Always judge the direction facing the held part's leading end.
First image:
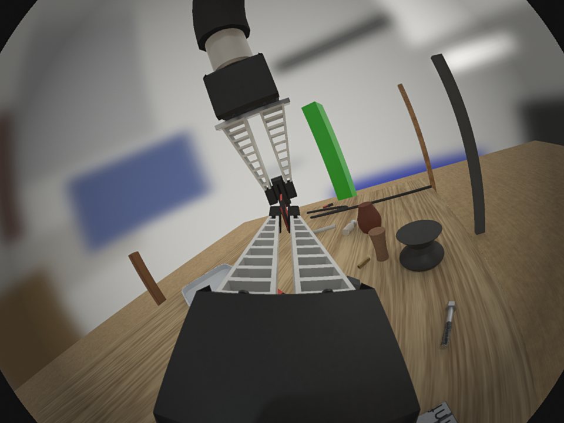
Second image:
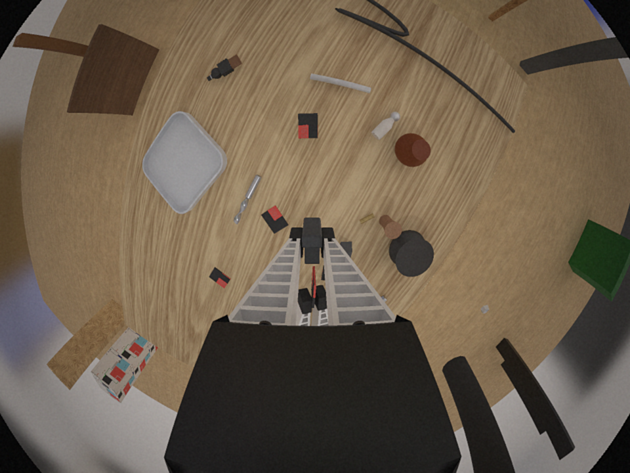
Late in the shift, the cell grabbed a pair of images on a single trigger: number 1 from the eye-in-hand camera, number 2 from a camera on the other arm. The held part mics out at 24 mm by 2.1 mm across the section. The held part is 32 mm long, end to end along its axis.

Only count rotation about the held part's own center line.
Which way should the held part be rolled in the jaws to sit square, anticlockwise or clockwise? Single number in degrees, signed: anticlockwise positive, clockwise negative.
16.1
